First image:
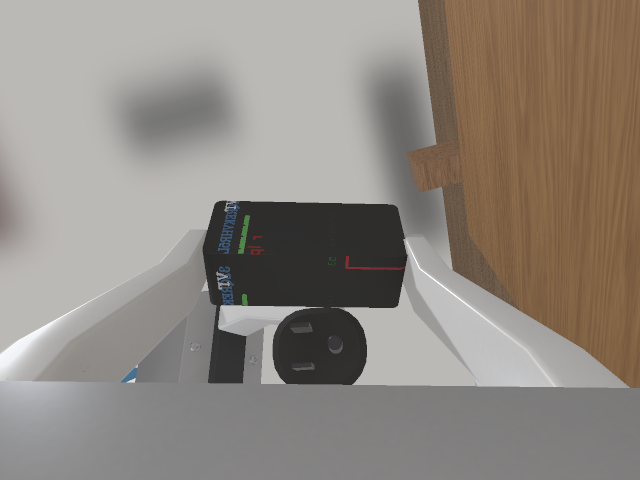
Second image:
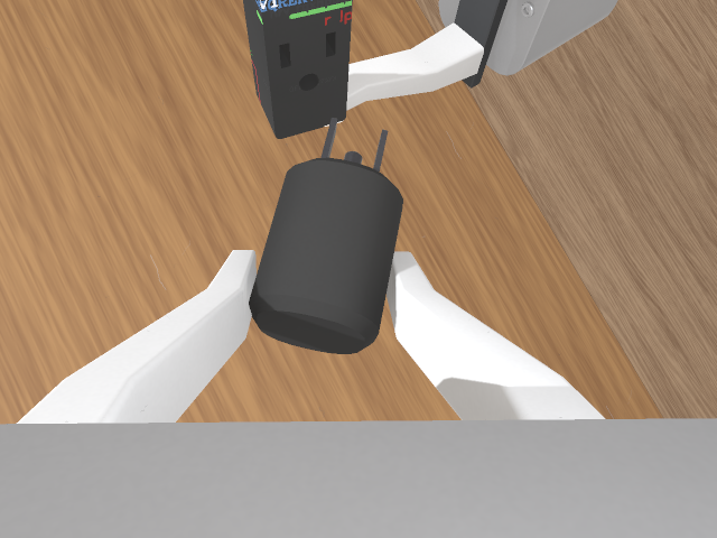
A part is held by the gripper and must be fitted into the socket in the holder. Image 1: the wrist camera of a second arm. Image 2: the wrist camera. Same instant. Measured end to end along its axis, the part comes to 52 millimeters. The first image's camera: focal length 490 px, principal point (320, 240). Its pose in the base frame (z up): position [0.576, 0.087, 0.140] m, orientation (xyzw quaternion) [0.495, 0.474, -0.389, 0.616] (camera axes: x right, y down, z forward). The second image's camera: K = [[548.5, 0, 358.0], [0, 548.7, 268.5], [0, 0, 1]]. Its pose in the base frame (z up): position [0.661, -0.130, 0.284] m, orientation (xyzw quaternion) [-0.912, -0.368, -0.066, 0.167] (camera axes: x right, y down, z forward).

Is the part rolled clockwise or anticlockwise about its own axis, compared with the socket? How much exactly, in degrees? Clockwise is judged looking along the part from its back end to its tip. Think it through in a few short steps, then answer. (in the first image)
Across its tip, its midline runs from (290, 345) to (341, 341)
Matched to the socket, that would run from (290, 344) to (342, 343)
So it's rolled about 3° clockwise
So: 3 degrees clockwise

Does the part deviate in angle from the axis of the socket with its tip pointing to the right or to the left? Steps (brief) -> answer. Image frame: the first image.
Tip at (316, 343)
50 mm back along its center line: (323, 355)
If it were straight, that would be at (312, 428)
The difference has a component of 9.7 px to the right
At about 2.5 px/mm, that's 9.7 / 2.5 = 3.9 mm
Its back end leans asin(3.9 / 50) = 4° that way, so its tip points to the left
So: Left

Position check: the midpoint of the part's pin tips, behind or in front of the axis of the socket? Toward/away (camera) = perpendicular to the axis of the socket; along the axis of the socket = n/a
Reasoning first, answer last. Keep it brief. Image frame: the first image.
The first image: tip at (316, 343), socket at (305, 276)
The second image: tip at (356, 142), socket at (308, 65)
Let g be the gap along the axis, d the offset away from the first image's camera, and s the offset to the right in the first image
s ≈ 3.9 mm
In the first image it looks 21.3 mm out along the axis: 0.73 g - 0.68 d + 0.01 s = 21.3
In the second image it looks 1.8 mm across the axis (right is positive): -0.95 d - 0.32 s = 1.8
Solving: g = 26.1 mm, d = -3.2 mm
So: In front

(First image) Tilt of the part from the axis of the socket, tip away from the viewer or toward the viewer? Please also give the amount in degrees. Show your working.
Tip at (316, 343)
50 mm back along its center line: (323, 355)
If it were straight, that would be at (312, 428)
The difference has a component of 60.3 px away from the viewer
At about 2.16 px/mm, that's 60.3 / 2.16 = 27.9 mm
Its back end leans asin(27.9 / 50) = 34° that way, so its tip points toward the viewer
So: 34 degrees toward
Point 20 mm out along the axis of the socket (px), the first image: (304, 323)
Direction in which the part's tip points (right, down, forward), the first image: [-0.06, -0.30, -0.95]
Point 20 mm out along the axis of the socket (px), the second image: (336, 119)
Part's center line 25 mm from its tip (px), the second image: (336, 227)
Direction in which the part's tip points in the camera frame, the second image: [0.19, -0.90, 0.38]
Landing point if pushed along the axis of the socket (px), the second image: (320, 73)
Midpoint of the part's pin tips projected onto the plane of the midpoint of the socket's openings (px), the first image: (318, 284)

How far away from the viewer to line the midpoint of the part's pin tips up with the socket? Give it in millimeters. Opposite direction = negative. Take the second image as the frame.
-4.7

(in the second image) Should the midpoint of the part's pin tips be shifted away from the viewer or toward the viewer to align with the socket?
Toward
